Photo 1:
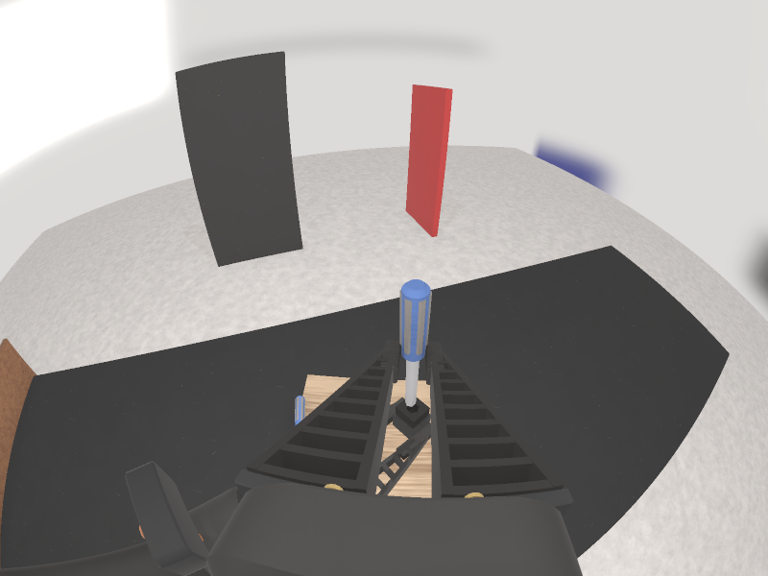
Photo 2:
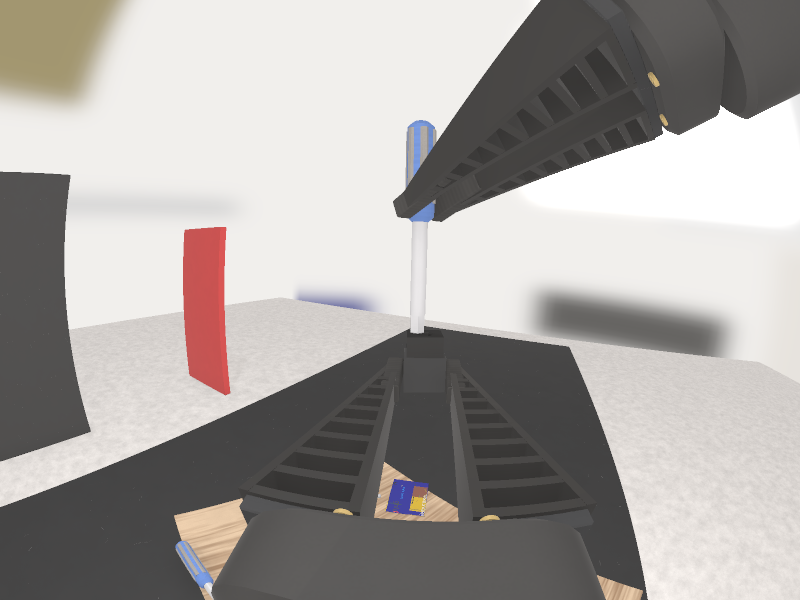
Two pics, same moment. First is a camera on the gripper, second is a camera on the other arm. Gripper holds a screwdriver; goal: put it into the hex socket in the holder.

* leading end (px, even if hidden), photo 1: (410, 402)
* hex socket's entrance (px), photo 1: (412, 407)
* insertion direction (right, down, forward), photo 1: [0.01, 0.81, 0.59]
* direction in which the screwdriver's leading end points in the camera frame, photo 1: [0.04, 0.78, 0.62]
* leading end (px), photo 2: (416, 332)
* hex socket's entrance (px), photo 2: (424, 333)
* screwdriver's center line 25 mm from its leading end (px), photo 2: (418, 287)
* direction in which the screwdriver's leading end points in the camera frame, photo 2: [-0.02, 0.98, 0.17]
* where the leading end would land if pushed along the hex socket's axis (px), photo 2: (416, 333)
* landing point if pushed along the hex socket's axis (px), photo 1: (410, 403)

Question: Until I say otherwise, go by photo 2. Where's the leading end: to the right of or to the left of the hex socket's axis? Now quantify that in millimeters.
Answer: 4.3 mm left

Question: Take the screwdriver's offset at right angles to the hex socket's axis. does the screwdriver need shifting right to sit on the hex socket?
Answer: yes

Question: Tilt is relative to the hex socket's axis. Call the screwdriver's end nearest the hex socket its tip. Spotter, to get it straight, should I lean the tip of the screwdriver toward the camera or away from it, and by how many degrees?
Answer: Toward the camera, 3°

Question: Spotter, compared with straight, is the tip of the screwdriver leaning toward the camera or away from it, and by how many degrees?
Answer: Away from the camera, 3°

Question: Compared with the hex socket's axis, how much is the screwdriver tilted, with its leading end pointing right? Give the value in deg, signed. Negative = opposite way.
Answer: -1

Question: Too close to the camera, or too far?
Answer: Too far.

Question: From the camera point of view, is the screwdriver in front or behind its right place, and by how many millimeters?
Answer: Behind, 1.3 mm
